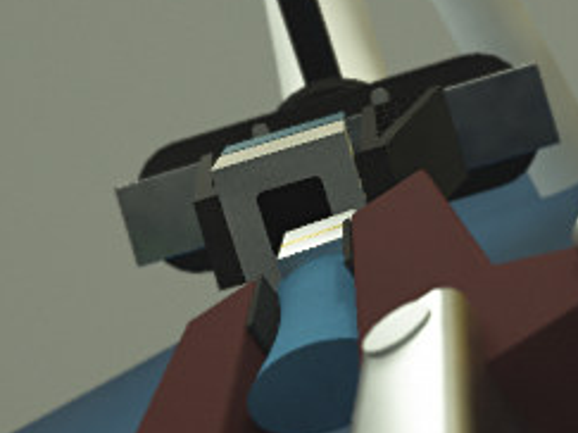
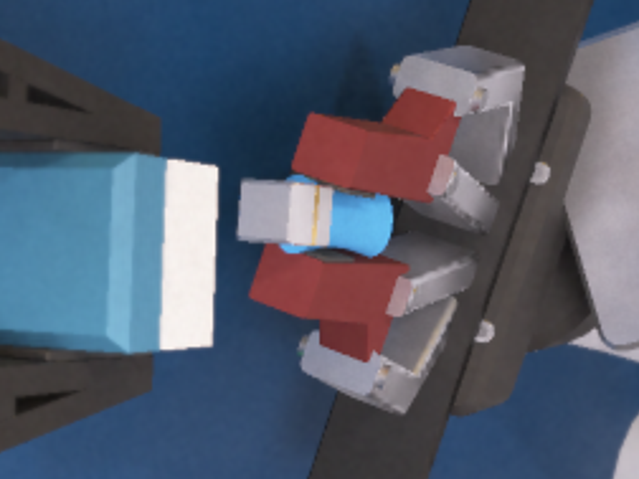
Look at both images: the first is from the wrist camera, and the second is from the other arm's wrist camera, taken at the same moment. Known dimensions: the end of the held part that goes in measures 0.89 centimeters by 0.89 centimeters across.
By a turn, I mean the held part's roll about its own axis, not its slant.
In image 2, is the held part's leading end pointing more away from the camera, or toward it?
toward
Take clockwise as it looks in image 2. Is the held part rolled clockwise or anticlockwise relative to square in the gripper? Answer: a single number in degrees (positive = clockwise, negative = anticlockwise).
-14.4
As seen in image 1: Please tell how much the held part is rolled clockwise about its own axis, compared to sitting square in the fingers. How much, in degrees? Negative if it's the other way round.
+14.4
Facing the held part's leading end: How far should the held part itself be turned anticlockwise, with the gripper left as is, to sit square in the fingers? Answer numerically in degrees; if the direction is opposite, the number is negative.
-14.4
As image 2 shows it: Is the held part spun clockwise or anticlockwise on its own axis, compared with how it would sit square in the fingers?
anticlockwise
